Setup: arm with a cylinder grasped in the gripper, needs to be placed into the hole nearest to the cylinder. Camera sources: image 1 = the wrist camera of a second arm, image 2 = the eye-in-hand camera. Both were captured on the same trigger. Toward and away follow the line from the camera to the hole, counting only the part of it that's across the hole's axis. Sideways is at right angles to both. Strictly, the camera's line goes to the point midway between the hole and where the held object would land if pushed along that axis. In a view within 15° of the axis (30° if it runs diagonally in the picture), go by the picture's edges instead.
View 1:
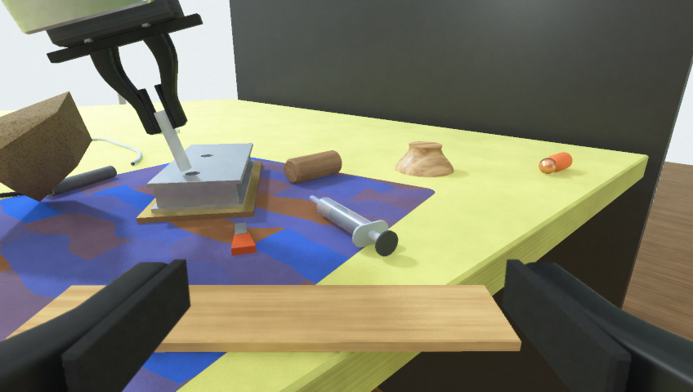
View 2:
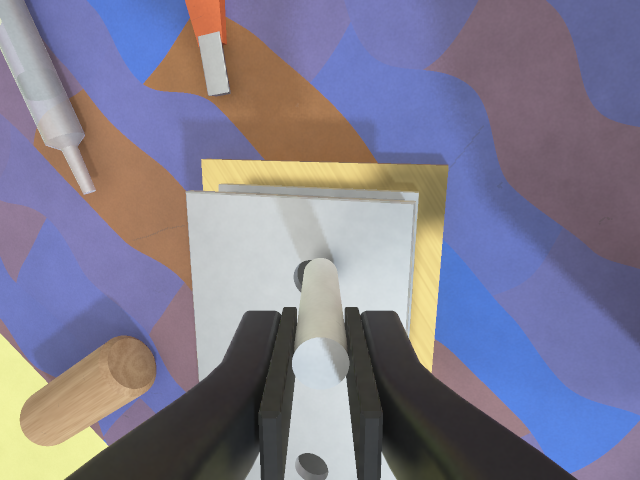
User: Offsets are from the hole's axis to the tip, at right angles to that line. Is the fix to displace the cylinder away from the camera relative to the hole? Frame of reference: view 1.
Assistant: Yes
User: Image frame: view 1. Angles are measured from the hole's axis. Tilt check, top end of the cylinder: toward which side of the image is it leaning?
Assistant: Left
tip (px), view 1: (186, 169)
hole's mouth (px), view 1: (192, 173)
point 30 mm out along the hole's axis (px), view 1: (187, 132)
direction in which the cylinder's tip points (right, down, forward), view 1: [0.25, 0.89, 0.38]
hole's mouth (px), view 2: (312, 278)
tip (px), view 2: (320, 274)
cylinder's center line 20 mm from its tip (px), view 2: (320, 304)
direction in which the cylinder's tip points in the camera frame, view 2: [0.00, -0.22, 0.98]
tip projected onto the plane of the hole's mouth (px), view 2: (324, 269)
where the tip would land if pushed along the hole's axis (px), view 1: (186, 174)
